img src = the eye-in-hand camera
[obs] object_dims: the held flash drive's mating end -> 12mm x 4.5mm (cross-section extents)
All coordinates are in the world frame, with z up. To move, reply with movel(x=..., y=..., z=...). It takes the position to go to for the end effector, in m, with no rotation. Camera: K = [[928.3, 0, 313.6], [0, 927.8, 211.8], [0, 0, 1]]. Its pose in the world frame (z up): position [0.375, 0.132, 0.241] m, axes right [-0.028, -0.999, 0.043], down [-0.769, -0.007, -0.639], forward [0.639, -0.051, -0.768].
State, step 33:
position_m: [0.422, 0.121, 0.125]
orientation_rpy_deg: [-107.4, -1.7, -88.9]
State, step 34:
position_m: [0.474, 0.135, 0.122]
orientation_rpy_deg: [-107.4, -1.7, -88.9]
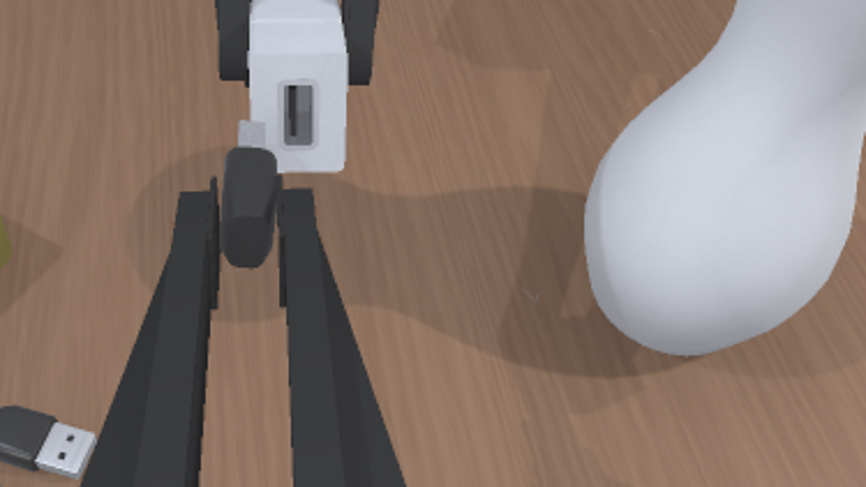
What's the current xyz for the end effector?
[0.474, 0.135, 0.122]

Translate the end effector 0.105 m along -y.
movel(x=0.474, y=0.030, z=0.122)

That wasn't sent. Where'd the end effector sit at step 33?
[0.422, 0.121, 0.125]
